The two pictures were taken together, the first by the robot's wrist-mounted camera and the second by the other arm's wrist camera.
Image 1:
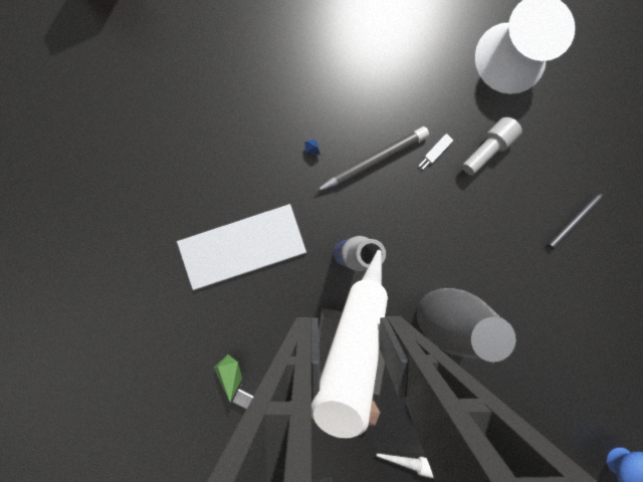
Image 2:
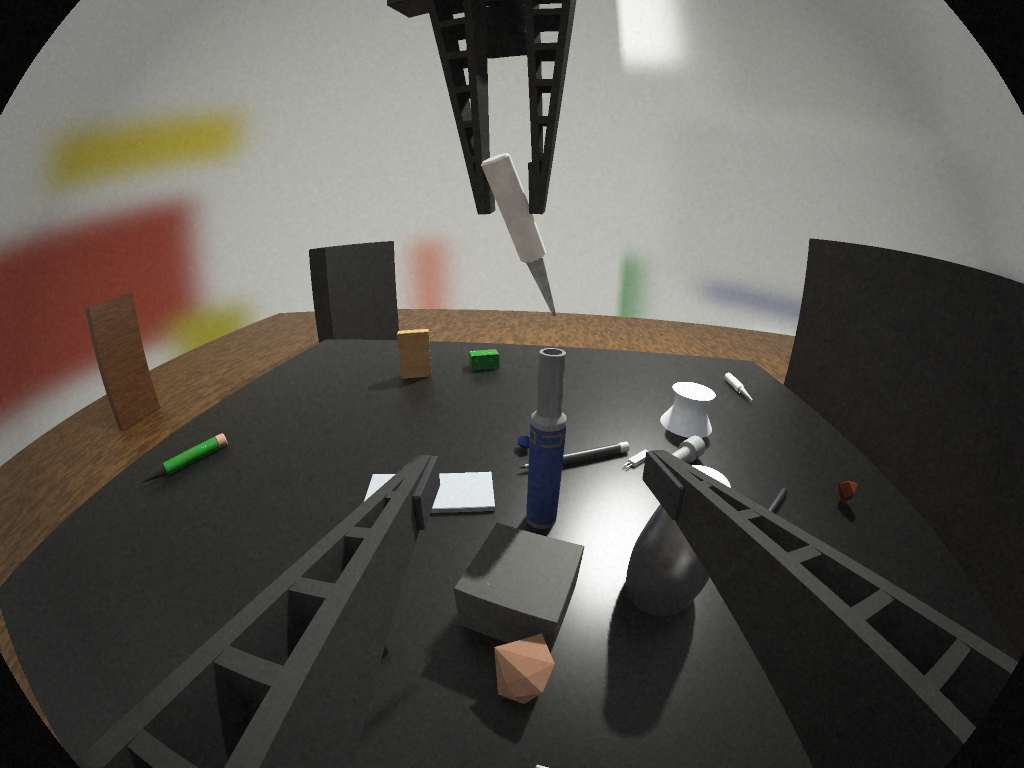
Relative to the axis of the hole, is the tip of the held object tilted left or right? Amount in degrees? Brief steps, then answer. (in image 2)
Tip at (554, 315)
50 mm back along its center line: (524, 233)
If it were straight, that would be at (557, 222)
The difference has a component of 31.1 px left
At about 2.03 px/mm, that's 31.1 / 2.03 = 15.3 mm
Its back end leans asin(15.3 / 50) = 18° that way, so its tip points right
Answer: right, 18°

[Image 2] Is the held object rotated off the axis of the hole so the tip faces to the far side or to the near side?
far side

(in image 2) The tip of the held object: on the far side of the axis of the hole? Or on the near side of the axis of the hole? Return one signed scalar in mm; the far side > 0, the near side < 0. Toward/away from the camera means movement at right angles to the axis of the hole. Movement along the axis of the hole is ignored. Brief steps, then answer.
Tip at (554, 315), hole at (552, 351)
Gap along the axis ≈ 20.6 mm
Pushed straight in, it lands at (552, 351)
Its miss has a component of 0.6 px to the far side
Scale that way ≈ 0.54 px/mm
Offset = 0.6 / 0.54 = 1.1 mm
Answer: 1.1

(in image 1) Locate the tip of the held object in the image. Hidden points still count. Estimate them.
(379, 252)

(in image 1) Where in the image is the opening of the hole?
(371, 254)

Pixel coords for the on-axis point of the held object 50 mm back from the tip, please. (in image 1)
(363, 316)

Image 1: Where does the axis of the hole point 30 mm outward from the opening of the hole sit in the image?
(383, 254)

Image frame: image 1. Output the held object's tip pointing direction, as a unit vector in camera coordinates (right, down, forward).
[0.26, -0.40, 0.88]

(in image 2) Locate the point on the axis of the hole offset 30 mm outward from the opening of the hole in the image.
(555, 298)

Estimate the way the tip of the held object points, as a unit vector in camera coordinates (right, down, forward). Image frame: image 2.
[0.34, 0.67, 0.66]

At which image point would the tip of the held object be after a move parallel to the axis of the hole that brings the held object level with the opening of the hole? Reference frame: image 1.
(371, 252)

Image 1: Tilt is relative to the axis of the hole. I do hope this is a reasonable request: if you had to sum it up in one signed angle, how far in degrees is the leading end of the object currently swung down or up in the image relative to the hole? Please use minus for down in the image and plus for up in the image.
+24°
